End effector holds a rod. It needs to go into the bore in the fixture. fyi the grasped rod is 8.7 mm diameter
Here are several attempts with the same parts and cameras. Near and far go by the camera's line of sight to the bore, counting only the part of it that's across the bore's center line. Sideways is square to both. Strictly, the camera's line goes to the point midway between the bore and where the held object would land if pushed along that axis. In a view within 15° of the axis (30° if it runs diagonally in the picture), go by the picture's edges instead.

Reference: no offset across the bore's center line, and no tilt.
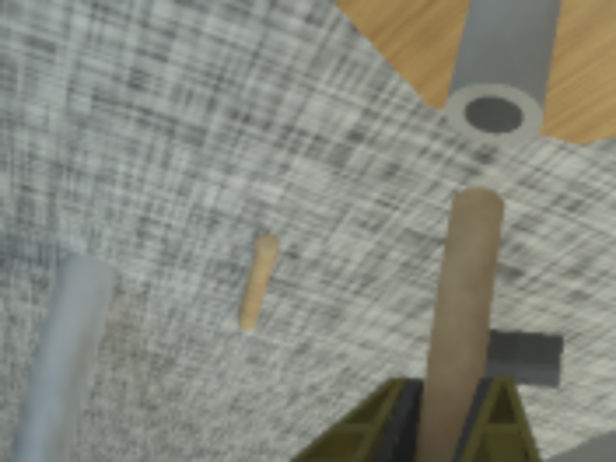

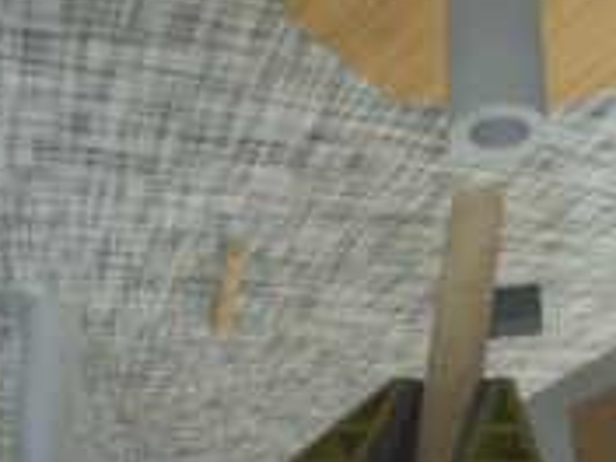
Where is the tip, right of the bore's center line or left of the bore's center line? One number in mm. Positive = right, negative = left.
-3.8
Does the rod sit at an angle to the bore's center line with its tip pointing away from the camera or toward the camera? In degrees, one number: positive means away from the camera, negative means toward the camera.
6

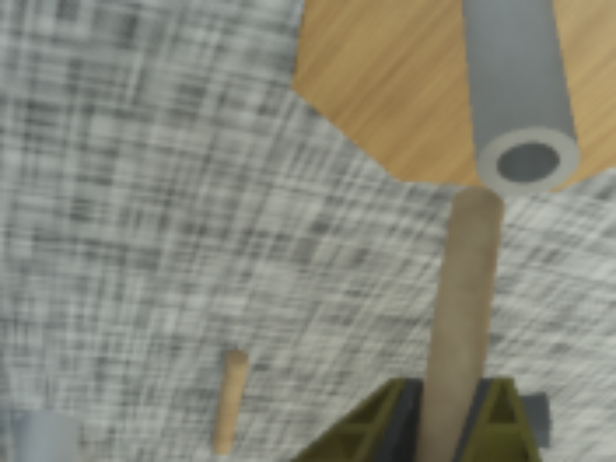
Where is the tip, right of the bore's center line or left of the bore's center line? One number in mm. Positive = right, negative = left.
-8.5
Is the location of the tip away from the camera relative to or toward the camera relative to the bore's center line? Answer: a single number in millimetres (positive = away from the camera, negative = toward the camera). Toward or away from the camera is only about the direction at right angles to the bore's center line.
1.8
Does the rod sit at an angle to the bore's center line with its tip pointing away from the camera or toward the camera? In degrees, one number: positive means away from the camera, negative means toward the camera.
-3

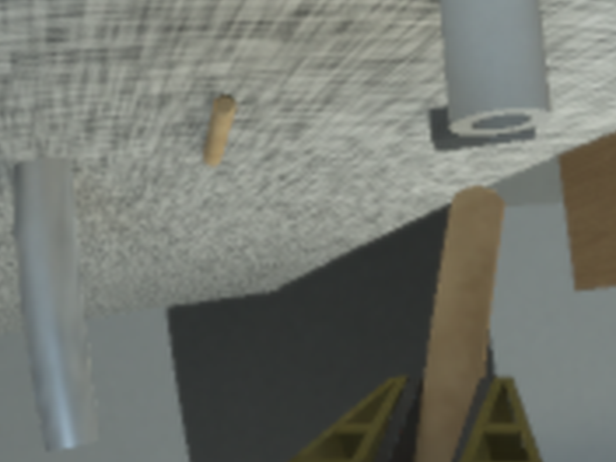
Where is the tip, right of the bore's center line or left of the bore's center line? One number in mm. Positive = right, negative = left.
-4.8
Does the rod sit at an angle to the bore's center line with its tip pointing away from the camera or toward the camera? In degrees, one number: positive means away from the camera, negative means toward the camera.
25

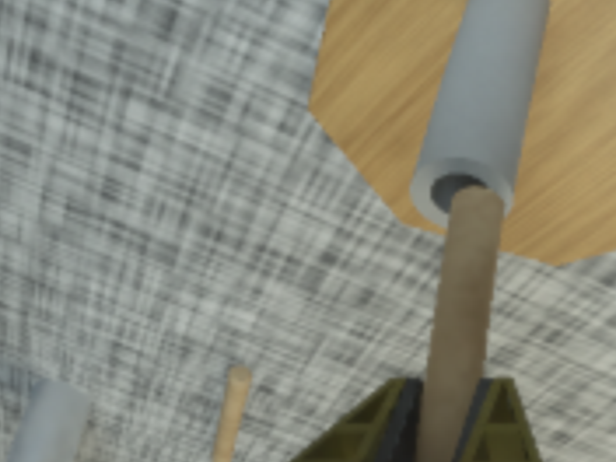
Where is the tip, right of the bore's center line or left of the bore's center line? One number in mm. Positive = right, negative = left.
3.0
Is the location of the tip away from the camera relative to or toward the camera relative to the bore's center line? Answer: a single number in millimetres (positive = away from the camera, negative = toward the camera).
-1.6
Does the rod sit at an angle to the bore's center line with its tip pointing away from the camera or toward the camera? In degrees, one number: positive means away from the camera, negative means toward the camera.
-11

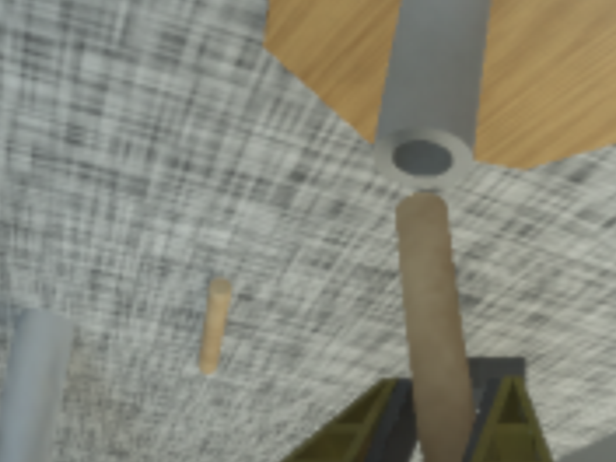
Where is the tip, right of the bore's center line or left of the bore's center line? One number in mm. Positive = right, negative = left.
0.6
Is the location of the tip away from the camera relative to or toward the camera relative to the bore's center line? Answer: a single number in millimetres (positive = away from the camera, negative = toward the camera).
1.5
